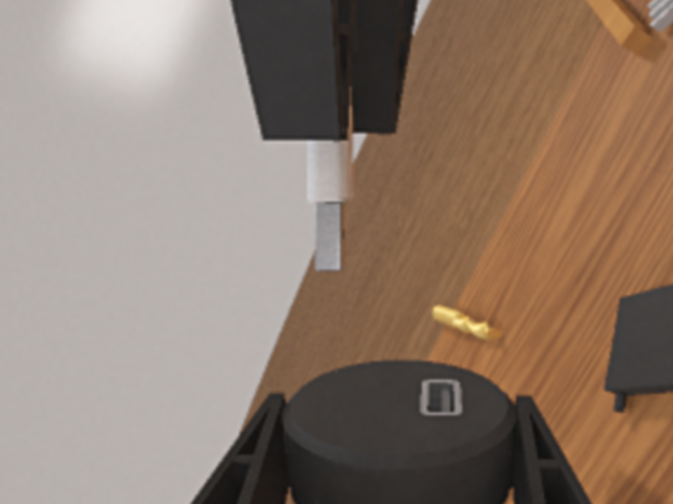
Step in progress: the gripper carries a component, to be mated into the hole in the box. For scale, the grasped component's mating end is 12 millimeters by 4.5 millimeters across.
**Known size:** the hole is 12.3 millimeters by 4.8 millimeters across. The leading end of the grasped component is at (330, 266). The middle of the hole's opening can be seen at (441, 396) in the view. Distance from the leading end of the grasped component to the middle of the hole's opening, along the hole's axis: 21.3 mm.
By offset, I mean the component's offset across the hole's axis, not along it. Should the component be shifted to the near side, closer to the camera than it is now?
Yes
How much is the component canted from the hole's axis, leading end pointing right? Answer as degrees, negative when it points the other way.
-1
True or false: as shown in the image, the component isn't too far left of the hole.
False
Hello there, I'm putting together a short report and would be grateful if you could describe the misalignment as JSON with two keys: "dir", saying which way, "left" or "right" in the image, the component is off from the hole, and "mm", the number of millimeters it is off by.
{"dir": "left", "mm": 19.5}
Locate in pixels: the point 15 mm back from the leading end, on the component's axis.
(330, 184)
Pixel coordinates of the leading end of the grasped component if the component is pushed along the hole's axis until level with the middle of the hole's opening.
(335, 373)
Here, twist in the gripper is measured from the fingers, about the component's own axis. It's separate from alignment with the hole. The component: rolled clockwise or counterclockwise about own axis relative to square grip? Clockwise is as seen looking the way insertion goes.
Counterclockwise
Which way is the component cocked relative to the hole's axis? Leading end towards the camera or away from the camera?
Towards
